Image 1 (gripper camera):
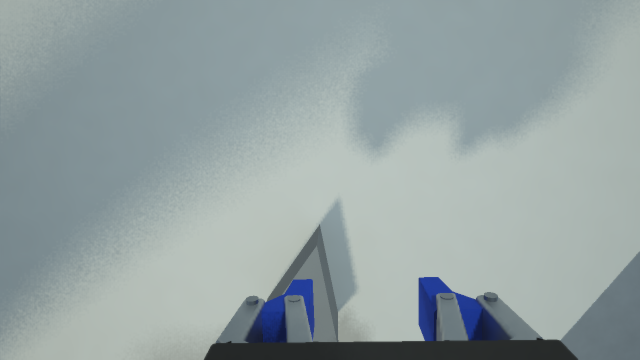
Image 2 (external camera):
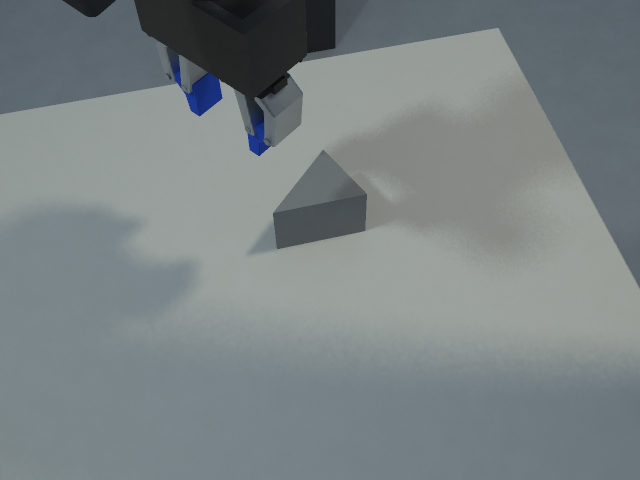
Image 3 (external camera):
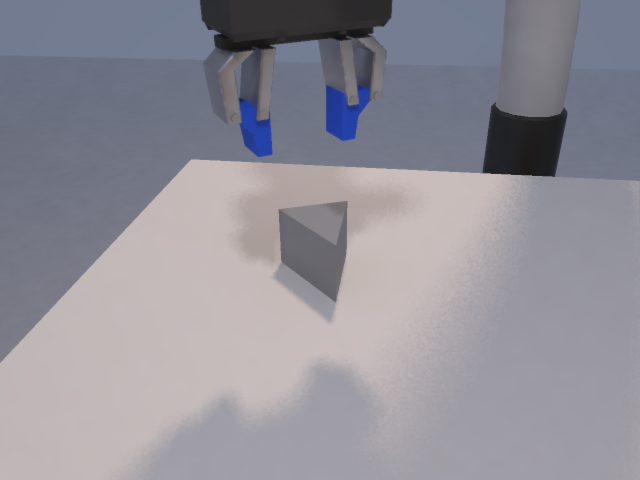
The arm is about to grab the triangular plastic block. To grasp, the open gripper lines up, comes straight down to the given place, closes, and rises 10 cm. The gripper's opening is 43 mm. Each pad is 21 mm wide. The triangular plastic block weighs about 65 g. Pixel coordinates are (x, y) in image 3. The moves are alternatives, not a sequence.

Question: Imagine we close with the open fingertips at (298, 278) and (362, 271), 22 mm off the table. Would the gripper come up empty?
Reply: No.

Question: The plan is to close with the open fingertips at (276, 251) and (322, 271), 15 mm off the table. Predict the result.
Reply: A finger hits the triangular plastic block on the way in.

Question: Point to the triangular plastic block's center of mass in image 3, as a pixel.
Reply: (320, 244)

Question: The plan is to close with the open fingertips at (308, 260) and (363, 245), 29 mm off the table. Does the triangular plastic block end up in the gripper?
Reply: Yes

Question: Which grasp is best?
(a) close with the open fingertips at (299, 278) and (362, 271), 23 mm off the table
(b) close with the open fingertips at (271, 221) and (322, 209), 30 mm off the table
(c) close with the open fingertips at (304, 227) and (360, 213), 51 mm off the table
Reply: (a)

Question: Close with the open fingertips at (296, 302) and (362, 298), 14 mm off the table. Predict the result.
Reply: The fingers miss it, and close on air.

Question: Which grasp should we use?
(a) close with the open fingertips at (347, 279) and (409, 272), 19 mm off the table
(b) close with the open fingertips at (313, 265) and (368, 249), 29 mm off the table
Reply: (b)
